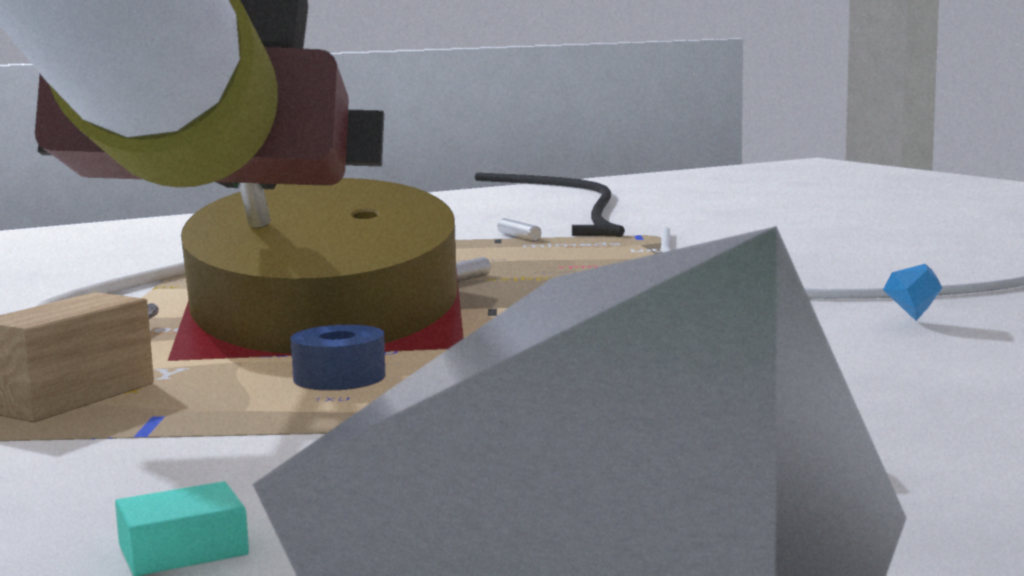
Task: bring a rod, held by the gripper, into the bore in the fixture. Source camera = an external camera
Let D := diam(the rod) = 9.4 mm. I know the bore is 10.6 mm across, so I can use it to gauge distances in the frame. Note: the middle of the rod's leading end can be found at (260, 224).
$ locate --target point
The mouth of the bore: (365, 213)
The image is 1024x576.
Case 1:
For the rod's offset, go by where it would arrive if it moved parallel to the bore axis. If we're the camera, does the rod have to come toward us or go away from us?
away from us
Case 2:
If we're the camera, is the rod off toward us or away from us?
toward us
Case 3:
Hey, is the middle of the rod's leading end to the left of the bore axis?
Yes
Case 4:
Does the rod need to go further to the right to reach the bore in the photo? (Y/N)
Y
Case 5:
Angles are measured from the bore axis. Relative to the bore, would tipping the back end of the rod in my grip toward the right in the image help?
Yes
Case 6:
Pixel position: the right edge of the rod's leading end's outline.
(269, 222)
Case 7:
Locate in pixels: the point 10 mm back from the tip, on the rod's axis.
(255, 202)
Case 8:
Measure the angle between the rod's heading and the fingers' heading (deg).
55
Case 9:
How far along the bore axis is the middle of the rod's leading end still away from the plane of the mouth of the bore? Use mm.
0.7 mm
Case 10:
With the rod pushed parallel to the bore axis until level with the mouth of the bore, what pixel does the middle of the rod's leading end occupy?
(260, 225)
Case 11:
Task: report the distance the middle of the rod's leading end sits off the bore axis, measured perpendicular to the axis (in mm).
44.4
